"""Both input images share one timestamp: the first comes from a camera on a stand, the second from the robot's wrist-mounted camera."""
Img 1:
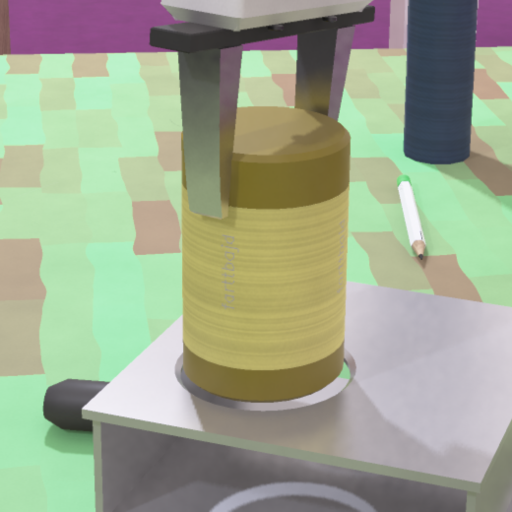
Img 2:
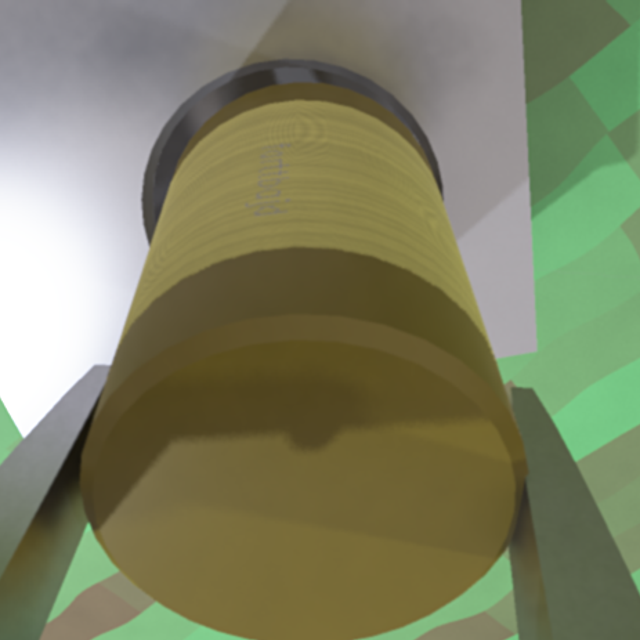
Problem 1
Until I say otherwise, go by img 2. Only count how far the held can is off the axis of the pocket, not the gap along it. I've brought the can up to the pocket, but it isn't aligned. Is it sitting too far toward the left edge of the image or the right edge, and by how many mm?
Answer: The right edge, 2.3 mm

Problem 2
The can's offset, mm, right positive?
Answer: 2.3 mm

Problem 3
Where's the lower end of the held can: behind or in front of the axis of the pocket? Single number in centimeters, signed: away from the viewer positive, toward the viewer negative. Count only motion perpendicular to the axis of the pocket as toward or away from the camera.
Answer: -0.06

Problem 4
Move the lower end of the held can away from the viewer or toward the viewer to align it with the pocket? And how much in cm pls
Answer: 0.06 cm away

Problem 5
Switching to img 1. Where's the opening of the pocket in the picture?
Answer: (266, 366)

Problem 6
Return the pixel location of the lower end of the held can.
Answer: (263, 367)

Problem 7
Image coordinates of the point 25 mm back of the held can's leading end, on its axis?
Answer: (264, 304)

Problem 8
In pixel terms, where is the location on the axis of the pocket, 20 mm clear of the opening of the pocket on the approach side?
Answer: (266, 316)

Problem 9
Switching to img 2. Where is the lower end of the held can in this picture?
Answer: (303, 217)

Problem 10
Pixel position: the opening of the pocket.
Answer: (292, 218)

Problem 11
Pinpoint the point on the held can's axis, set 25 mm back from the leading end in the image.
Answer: (303, 272)

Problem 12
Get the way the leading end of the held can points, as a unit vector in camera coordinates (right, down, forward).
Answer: [0.01, -0.62, 0.79]

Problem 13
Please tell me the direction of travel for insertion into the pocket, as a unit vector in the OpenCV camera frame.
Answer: [0.01, -0.62, 0.79]

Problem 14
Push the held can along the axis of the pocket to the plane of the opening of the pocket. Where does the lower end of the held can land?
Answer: (303, 215)

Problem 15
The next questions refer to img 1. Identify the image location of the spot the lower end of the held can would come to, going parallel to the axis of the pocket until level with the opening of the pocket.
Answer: (263, 369)
